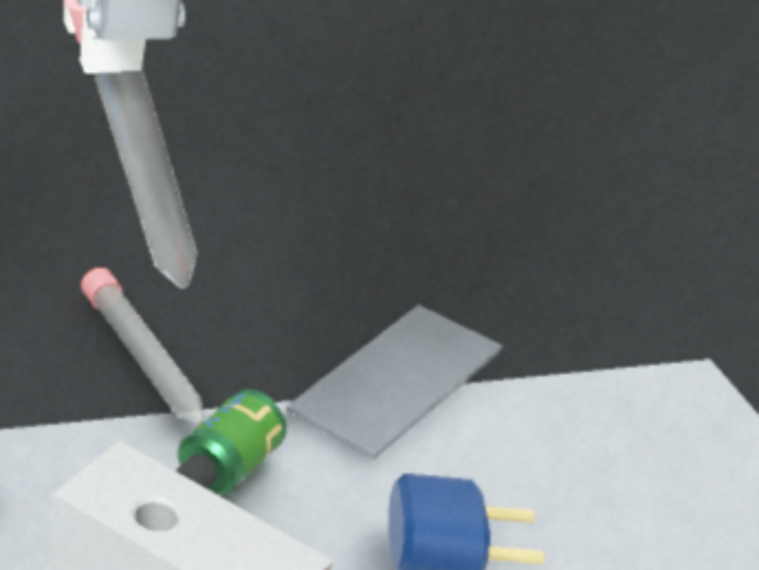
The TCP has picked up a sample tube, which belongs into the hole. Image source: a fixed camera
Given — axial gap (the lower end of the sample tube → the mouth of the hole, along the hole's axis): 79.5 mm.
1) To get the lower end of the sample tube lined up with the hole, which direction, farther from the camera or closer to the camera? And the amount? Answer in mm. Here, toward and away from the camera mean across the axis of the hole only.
Farther, 1.1 mm
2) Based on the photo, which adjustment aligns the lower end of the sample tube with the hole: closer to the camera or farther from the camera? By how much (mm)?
Farther, 1.1 mm
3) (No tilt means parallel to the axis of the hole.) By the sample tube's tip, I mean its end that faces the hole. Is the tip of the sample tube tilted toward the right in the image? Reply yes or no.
yes
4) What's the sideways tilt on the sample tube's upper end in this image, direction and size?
Left, 17°
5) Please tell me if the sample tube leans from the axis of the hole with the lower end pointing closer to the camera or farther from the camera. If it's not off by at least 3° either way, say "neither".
Farther
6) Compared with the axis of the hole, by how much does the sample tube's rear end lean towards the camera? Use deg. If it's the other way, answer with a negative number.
11
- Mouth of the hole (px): (156, 513)
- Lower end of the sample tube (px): (183, 284)
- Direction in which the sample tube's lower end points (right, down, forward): [0.31, 0.69, 0.66]
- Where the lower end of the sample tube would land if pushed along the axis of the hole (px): (155, 516)
